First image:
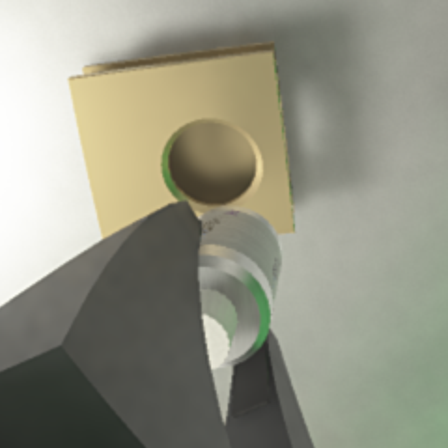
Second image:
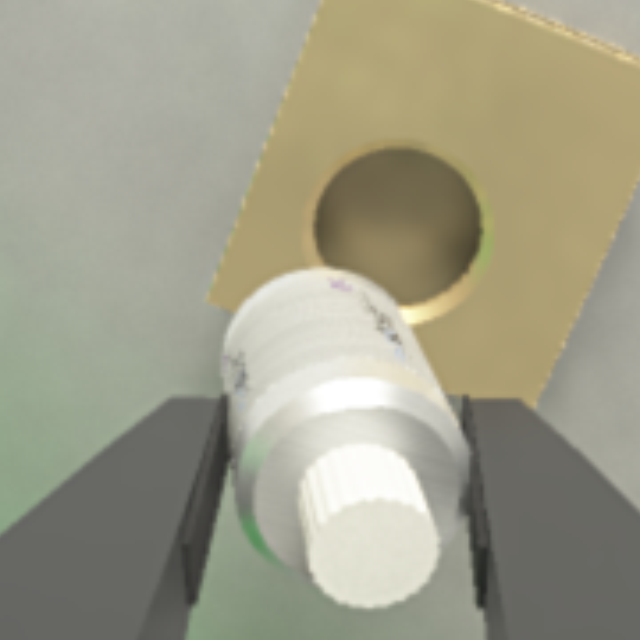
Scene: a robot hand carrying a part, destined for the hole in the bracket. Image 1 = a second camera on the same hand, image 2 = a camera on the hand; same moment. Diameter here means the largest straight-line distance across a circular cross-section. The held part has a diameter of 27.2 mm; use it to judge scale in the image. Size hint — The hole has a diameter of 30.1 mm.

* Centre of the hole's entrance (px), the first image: [211, 167]
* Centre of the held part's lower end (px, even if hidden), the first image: [233, 251]
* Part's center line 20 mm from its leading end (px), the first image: [222, 278]
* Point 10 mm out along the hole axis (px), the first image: [208, 178]
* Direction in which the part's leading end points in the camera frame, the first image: [0.12, -0.13, 0.98]
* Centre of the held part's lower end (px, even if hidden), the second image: [317, 354]
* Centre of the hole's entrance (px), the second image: [398, 233]
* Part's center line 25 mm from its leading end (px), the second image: [338, 430]
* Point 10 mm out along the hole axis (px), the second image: [398, 250]
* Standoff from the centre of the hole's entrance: 44.1 mm
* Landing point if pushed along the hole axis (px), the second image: [331, 260]
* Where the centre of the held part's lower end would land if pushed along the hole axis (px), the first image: [242, 189]

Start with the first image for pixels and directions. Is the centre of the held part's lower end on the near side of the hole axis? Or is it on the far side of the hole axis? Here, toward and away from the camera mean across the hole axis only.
Far side

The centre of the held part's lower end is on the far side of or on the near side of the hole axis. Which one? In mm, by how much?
5.6 mm to the far side

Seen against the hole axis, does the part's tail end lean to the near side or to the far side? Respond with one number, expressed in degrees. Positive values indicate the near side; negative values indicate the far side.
7

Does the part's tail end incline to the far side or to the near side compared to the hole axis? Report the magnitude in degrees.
7° to the near side

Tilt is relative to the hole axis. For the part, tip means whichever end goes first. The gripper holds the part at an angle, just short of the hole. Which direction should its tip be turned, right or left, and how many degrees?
Left, 6 degrees

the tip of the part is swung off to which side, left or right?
right

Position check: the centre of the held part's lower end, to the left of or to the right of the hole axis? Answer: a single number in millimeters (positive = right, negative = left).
11.5

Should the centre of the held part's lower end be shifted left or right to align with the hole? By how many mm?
11.5 mm left
